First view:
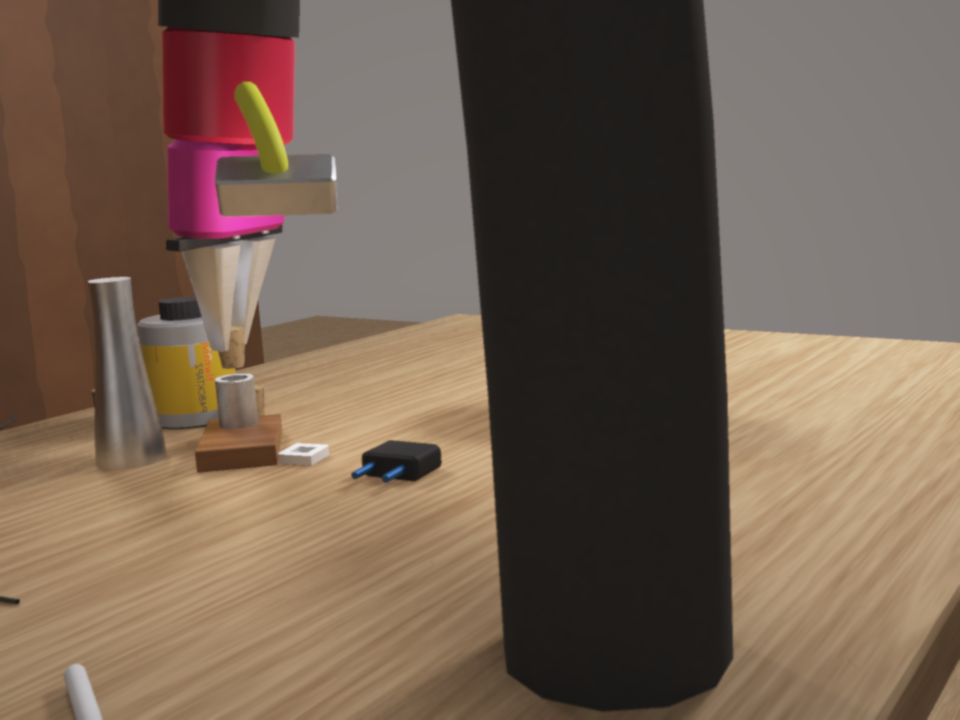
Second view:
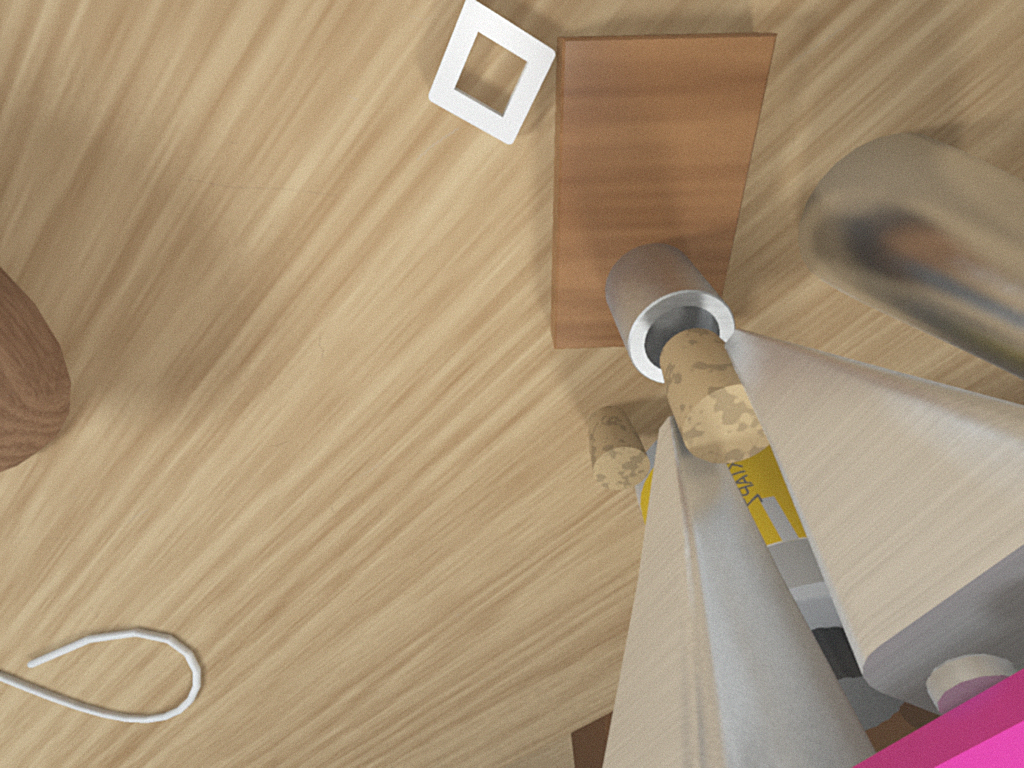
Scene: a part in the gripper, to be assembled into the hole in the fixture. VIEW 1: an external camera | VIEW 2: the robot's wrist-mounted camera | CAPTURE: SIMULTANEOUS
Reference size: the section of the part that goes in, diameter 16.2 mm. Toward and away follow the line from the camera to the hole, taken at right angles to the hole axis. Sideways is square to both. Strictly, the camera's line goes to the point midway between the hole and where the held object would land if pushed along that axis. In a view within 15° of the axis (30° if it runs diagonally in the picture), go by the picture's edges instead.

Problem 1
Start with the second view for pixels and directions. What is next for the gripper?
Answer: It's lined up and straight, so slide it straight in.
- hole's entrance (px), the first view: (234, 377)
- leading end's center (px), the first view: (233, 366)
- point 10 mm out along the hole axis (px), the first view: (232, 361)
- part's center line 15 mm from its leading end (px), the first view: (230, 342)
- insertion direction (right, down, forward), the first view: [0.05, 0.98, 0.20]
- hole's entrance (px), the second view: (681, 340)
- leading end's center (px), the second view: (691, 356)
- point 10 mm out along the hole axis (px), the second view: (696, 364)
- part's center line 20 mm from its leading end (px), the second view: (726, 414)
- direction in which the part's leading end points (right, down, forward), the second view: [-0.03, -0.55, 0.83]
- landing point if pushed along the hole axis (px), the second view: (681, 340)
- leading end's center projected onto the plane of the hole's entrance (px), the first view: (234, 377)
